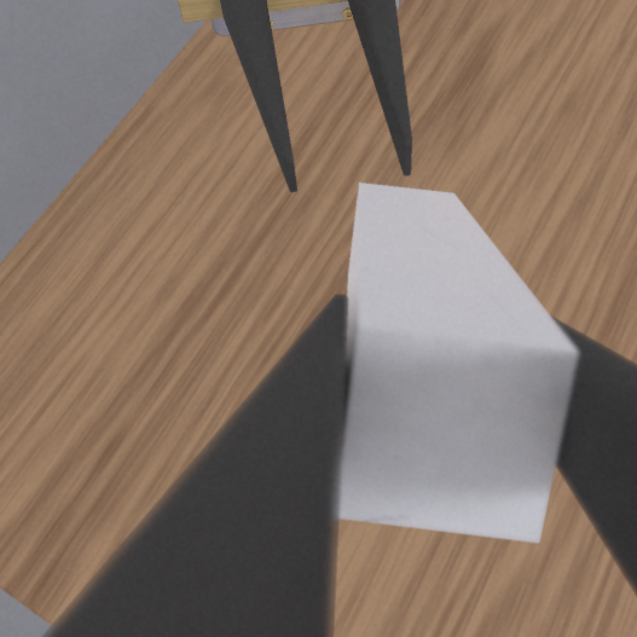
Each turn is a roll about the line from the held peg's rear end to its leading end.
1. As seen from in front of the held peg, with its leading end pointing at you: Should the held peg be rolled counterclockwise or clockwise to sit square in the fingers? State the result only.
Clockwise
